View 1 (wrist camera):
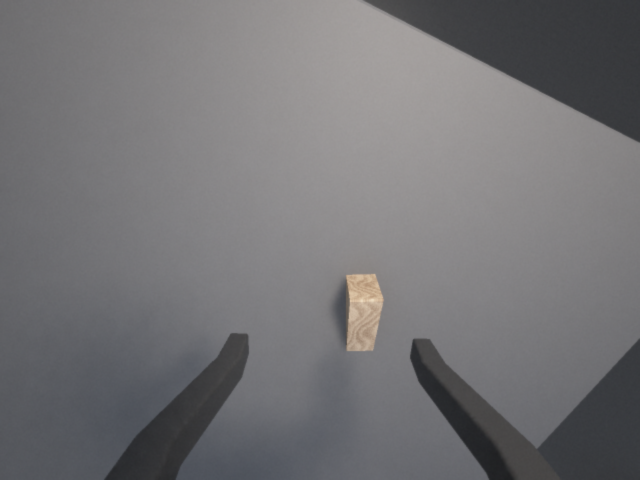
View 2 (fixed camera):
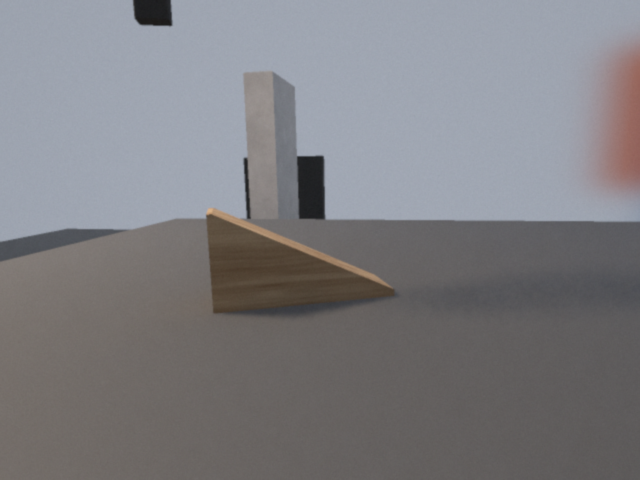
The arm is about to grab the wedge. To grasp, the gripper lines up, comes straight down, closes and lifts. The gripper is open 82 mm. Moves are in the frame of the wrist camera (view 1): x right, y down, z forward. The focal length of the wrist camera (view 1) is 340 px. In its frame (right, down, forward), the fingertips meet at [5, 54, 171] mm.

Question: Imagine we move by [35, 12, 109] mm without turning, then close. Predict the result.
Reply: It's held firmly, and lifts cleanly.

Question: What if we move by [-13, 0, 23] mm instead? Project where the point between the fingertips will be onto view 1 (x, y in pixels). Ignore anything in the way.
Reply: [305, 334]

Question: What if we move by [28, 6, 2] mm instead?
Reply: [384, 357]

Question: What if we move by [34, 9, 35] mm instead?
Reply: [384, 343]

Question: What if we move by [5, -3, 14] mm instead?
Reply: [338, 333]

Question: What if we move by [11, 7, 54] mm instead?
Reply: [345, 331]

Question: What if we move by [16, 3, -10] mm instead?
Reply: [363, 359]

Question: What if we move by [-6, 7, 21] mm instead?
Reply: [318, 347]
